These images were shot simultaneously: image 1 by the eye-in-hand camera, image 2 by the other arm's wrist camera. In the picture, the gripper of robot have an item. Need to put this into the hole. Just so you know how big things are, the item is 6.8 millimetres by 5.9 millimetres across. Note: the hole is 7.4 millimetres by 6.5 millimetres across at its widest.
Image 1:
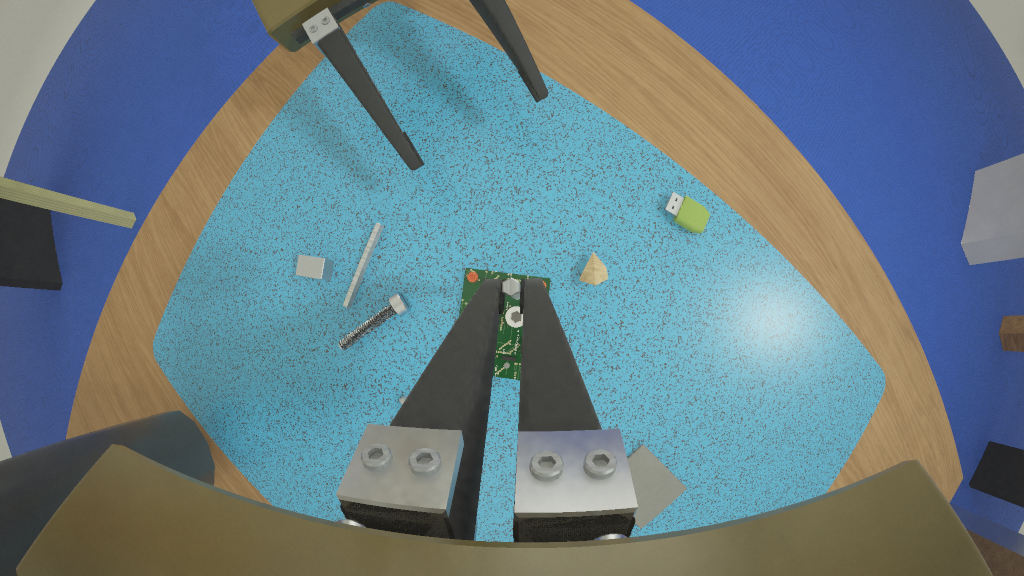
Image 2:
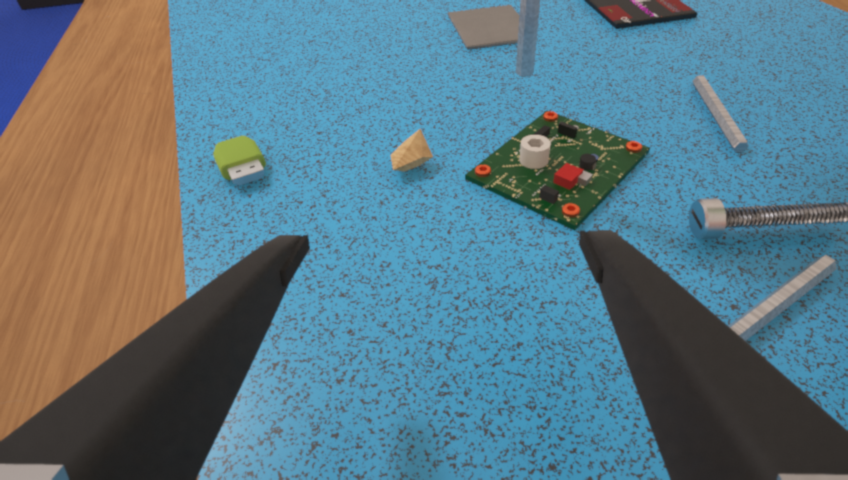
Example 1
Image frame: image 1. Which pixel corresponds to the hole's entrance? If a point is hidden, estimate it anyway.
(516, 316)
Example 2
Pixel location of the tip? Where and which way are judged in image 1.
(517, 293)
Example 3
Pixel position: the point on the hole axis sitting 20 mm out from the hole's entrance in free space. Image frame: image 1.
(514, 317)
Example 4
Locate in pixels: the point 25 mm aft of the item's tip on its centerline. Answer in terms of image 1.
(515, 291)
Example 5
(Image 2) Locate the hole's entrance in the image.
(535, 142)
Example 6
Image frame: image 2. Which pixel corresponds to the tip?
(524, 73)
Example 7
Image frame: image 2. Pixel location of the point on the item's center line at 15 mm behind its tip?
(527, 34)
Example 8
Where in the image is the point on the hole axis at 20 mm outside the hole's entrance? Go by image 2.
(539, 101)
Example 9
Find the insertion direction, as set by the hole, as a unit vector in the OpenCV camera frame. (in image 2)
[0.04, 0.73, 0.69]
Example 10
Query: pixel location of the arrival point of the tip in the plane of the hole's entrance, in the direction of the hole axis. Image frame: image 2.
(518, 156)
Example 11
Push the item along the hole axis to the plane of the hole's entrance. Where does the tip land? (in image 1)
(519, 295)
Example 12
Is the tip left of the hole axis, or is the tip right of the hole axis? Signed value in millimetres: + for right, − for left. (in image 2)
-7
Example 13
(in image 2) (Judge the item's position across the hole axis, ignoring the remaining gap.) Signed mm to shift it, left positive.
-7 mm
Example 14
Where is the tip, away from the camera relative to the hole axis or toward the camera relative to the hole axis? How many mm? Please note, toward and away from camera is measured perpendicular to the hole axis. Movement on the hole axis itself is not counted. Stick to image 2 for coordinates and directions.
11 mm toward
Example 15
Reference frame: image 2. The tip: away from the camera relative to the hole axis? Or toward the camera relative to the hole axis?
Toward
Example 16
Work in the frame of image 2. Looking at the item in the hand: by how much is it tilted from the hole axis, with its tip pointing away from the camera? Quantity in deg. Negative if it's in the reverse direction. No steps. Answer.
0
